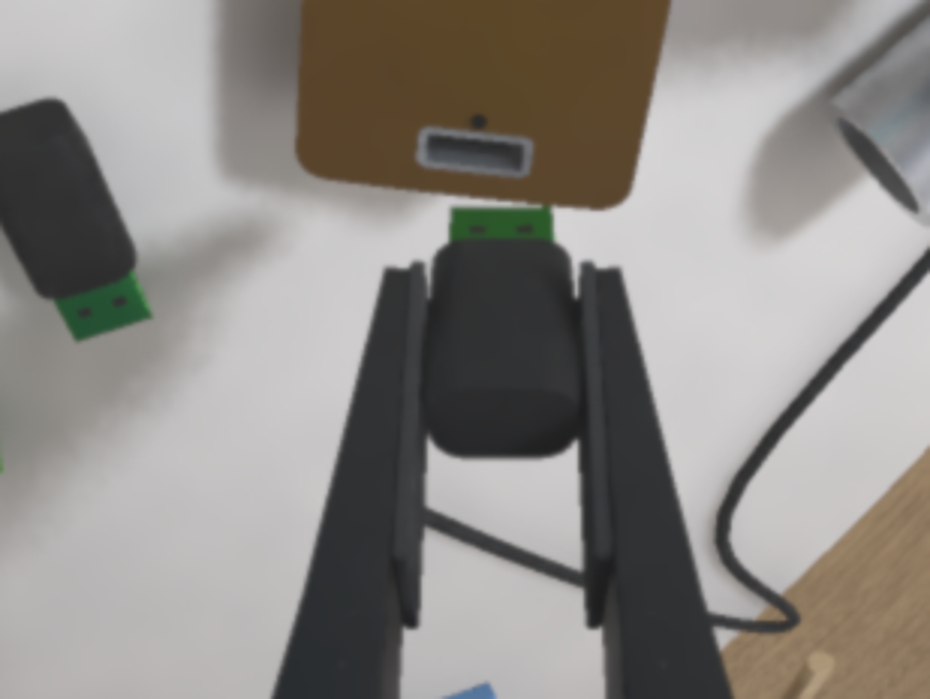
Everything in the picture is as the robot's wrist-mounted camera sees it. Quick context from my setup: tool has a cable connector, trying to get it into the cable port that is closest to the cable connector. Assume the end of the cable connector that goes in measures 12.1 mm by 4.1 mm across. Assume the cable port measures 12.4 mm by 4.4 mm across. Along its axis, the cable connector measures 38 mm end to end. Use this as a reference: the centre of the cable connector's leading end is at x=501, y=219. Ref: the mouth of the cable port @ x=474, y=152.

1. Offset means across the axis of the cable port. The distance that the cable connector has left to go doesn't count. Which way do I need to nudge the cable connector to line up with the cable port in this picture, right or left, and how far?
Left, 3.8 mm

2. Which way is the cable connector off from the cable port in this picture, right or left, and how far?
Right, 3.8 mm

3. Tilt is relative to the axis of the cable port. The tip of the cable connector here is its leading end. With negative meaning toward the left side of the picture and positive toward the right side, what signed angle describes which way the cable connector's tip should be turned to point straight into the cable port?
+2°

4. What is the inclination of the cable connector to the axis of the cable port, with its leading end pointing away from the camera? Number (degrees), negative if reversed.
9

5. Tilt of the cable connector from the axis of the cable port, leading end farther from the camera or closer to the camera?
Farther

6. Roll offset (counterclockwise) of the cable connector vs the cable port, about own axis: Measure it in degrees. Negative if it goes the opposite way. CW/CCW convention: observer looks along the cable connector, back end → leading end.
7

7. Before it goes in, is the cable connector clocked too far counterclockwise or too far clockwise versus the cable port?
counterclockwise

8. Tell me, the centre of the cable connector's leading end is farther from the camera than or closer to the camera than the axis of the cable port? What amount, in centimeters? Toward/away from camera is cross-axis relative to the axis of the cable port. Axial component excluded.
0.11 cm farther

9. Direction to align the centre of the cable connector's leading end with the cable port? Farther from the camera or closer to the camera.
Closer

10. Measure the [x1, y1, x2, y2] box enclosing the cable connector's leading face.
[450, 204, 552, 234]

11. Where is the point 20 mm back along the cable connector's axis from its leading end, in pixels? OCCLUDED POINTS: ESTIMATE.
x=502, y=315

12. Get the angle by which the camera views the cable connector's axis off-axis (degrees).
31

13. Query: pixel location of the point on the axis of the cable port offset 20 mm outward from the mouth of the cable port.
x=466, y=256

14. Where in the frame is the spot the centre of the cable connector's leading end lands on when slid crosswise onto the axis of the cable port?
x=469, y=211

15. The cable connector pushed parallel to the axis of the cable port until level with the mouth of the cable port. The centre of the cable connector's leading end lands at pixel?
x=504, y=161
